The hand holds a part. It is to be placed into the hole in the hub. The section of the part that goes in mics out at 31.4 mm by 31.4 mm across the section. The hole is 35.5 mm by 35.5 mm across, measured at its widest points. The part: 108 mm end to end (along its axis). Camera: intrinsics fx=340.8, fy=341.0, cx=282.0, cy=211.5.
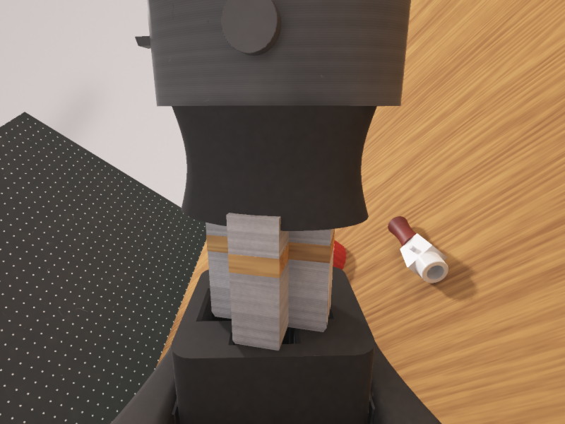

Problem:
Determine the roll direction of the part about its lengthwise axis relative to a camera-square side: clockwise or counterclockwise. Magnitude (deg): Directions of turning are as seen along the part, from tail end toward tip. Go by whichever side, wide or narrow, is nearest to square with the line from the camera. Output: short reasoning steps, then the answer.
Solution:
Across its tip, its midline runs from (222, 305) to (325, 319)
Square to the camera, that would run from (219, 313) to (325, 311)
So it's rolled about 15° clockwise
=> 15° clockwise
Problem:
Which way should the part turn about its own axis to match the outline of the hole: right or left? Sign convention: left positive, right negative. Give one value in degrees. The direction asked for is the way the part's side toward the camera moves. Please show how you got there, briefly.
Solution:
Across its tip, its midline runs from (222, 305) to (325, 319)
Matched to the hole, that would run from (219, 313) to (325, 311)
So it's rolled about 15° left
=> -15
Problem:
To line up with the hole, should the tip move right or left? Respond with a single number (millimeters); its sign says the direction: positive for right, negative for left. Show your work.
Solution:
Tip at (272, 312), hole at (265, 302)
Gap along the axis ≈ 0.2 mm
Pushed straight in, it lands at (272, 312)
Its miss has a component of 6.6 px right
Scale that way ≈ 3.47 px/mm
Offset = 6.6 / 3.47 = 1.9 mm
=> -1.9
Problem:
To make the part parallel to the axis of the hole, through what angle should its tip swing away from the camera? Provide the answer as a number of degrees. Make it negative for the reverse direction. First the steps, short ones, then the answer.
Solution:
If it were straight, the part would be seen about 57° from end-on
It's seen about 57° from end-on
Its tail end leans 57 - 57 = 0°
=> 0
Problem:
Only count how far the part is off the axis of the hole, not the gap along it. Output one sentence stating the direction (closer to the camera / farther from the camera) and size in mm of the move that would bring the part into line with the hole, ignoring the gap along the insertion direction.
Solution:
Move it 5.4 mm farther from the camera.
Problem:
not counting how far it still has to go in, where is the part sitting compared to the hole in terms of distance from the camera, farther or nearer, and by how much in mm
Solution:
nearer, 5.4 mm
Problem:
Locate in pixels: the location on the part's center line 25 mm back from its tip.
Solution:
(271, 228)
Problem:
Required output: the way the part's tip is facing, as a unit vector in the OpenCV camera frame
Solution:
[0.00, 0.96, 0.29]
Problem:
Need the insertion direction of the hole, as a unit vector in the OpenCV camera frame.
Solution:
[0.00, 0.96, 0.29]
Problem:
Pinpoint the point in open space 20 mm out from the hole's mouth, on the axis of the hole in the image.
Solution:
(264, 239)
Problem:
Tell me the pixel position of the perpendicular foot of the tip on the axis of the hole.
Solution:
(265, 302)
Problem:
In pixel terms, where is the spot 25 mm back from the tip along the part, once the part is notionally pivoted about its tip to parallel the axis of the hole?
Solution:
(271, 228)
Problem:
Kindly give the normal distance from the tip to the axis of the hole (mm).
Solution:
5.8
